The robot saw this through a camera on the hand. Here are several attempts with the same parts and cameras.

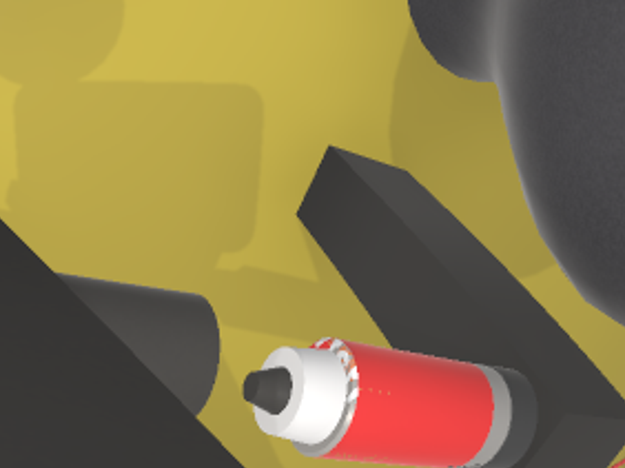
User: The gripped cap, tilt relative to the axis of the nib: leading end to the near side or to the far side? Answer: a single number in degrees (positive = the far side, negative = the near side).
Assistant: 1

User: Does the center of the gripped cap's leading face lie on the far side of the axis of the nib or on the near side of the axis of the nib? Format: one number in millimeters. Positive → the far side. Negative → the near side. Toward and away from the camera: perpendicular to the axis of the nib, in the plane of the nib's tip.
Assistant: 2

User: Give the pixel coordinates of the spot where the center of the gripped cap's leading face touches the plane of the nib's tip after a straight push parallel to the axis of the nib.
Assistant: x=246, y=370

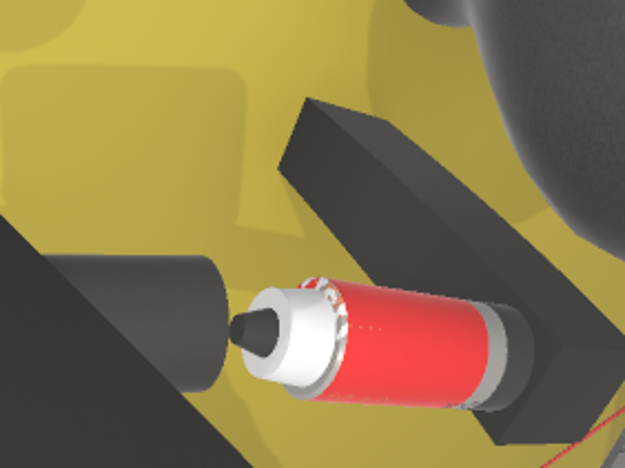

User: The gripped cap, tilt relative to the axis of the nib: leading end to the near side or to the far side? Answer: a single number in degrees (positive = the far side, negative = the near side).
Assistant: -5

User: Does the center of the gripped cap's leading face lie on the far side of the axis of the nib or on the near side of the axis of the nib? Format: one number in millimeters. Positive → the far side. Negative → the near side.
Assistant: 0

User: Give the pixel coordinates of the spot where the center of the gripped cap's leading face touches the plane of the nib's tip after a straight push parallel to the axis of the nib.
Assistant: x=237, y=328

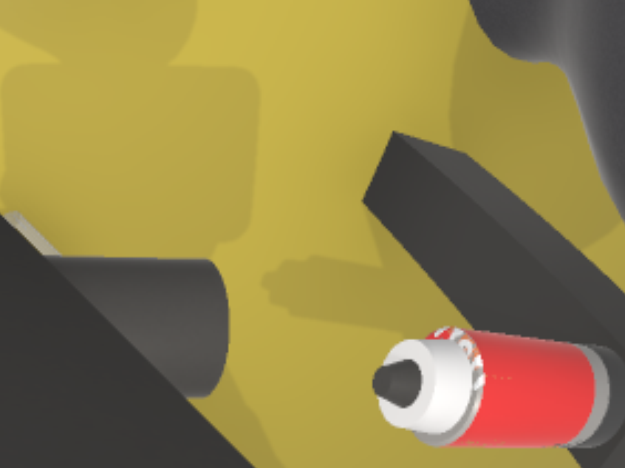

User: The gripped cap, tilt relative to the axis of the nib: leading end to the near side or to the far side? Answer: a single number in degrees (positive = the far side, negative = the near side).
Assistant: -7

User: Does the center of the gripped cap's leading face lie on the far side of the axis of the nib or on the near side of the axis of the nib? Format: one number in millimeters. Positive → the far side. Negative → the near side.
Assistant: 5

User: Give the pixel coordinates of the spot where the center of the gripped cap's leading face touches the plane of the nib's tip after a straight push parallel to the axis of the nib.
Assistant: x=363, y=350

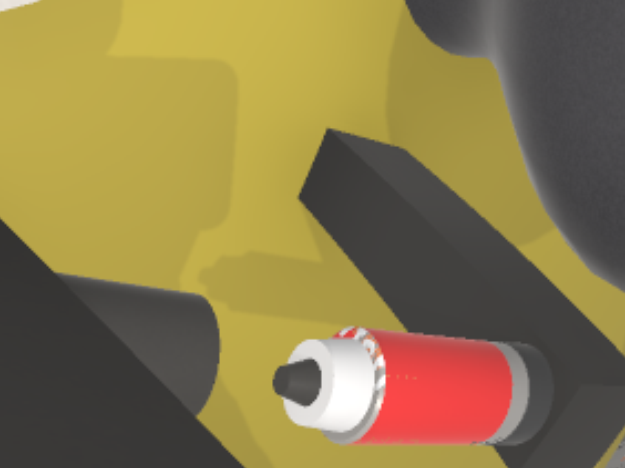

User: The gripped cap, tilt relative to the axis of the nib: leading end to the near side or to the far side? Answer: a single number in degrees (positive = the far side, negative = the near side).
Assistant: 0

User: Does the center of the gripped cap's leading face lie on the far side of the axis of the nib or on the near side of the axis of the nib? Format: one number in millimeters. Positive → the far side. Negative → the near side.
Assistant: 2

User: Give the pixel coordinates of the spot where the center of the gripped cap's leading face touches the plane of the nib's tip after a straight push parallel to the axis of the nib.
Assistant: x=273, y=368

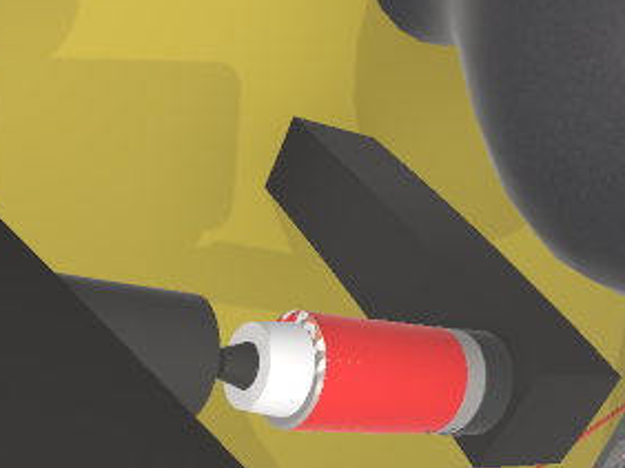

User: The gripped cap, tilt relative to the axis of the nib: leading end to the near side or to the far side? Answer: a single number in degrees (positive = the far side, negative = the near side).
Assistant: 0

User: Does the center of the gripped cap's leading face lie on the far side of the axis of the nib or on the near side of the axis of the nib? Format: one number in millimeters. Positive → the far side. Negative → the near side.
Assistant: 0

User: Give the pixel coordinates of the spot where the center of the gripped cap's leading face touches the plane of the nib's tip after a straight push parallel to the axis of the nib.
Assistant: x=217, y=362

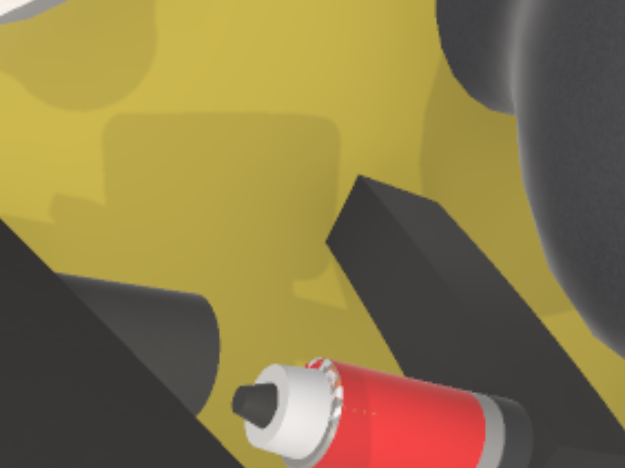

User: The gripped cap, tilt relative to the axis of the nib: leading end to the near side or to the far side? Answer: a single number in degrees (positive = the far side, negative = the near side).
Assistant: 6

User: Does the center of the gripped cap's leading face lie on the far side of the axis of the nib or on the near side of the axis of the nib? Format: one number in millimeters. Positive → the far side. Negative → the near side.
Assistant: -4

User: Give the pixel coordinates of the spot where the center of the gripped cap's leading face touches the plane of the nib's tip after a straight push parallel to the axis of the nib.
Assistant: x=257, y=376

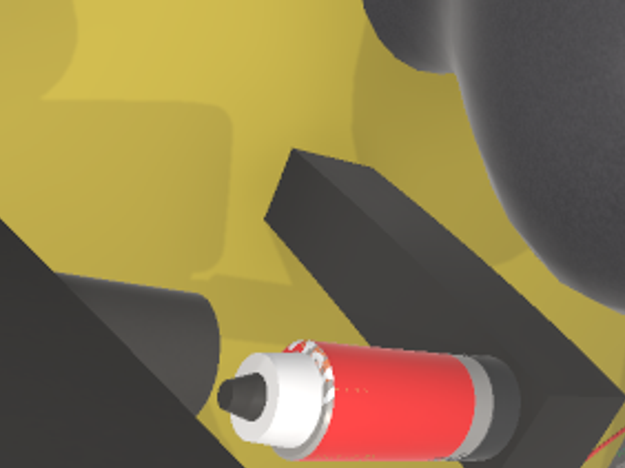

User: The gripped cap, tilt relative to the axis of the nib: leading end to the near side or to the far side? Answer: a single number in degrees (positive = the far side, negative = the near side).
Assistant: 0

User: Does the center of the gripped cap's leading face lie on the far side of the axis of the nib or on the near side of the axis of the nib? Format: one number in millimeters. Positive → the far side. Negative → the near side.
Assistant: 1

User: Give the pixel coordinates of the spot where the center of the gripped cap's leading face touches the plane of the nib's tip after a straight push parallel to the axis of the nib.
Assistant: x=224, y=362

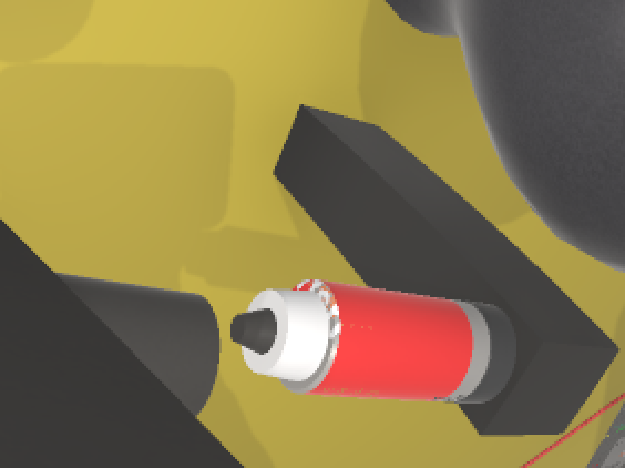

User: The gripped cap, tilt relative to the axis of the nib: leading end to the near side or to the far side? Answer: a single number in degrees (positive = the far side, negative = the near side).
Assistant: 0

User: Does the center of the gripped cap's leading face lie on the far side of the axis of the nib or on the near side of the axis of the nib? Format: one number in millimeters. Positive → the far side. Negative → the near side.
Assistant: -4

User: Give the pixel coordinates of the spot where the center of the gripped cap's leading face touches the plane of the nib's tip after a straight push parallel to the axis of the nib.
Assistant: x=246, y=365
